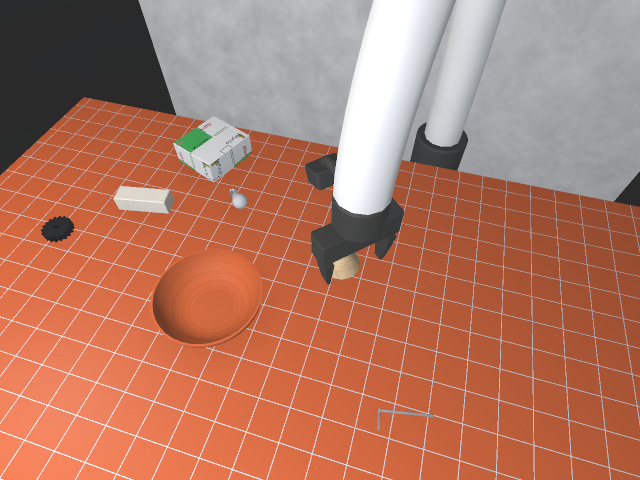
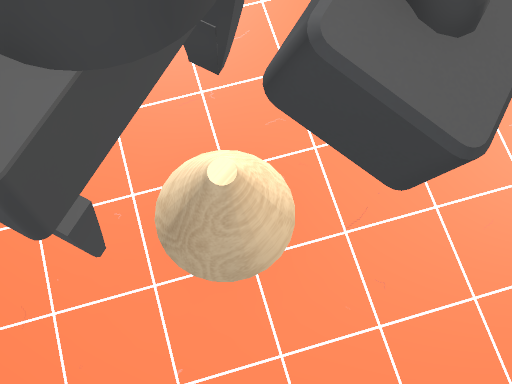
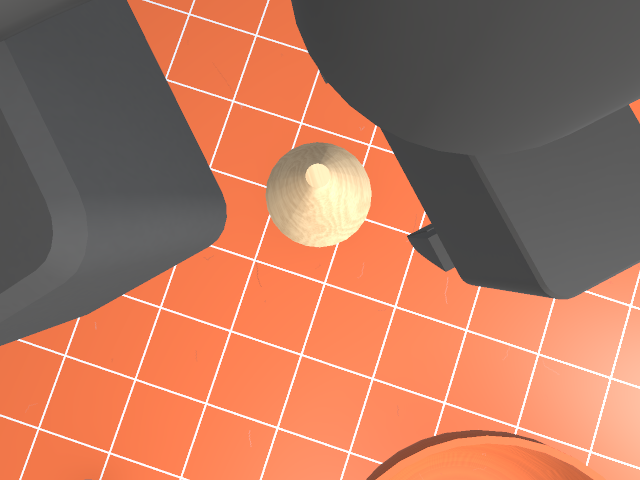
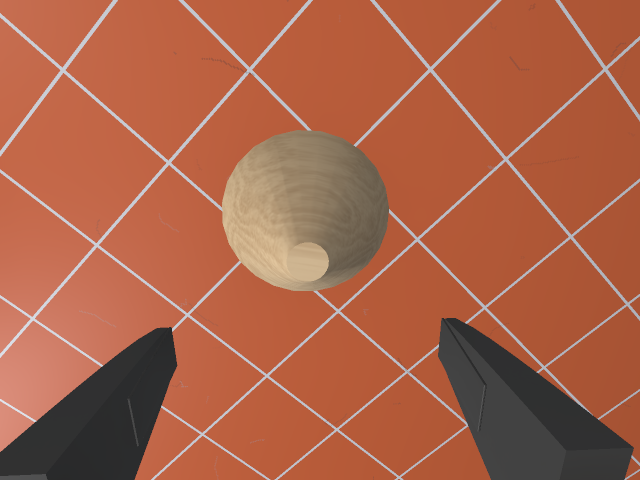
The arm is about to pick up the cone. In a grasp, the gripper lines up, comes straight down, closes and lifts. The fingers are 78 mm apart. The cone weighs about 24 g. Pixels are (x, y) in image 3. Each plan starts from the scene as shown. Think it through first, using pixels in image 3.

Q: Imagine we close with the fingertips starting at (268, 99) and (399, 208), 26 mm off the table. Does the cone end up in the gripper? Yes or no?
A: Way in: clear.
The fingers overlap it by 9 mm from their tips.
They meet a corner or a slope.
That's too steep for friction to hold.
Answer: No

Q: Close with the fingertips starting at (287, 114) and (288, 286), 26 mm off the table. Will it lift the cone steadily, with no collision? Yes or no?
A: Way in: clear.
The fingers overlap it by 11 mm from their tips.
They meet a corner or a slope.
That's too steep for friction to hold.
Answer: No
